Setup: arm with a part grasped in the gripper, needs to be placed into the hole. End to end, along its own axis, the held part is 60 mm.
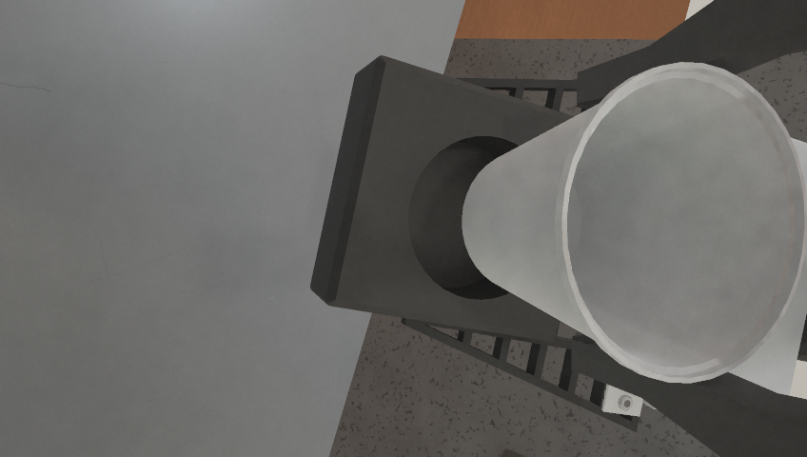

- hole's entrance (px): x=485, y=218
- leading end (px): x=524, y=221
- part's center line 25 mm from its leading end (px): x=580, y=222
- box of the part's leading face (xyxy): [462, 152, 582, 290]
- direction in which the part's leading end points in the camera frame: [-0.35, -0.02, 0.94]
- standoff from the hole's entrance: 18.4 mm
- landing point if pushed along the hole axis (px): x=494, y=218
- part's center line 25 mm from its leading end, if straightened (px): x=578, y=226
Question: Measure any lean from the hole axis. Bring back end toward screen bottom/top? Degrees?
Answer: Toward screen bottom, 2°
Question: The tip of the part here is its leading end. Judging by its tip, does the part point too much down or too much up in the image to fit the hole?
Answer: down
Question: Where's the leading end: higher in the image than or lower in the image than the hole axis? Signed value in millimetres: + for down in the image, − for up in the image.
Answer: -0.3
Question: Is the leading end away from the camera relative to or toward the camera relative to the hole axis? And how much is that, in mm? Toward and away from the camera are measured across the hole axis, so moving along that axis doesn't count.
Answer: 3.0 mm away
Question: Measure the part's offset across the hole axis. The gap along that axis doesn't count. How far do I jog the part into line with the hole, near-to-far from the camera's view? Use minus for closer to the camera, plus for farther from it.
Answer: -3.0 mm
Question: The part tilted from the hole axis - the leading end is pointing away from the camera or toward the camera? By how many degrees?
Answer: 1° toward
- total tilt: 3°
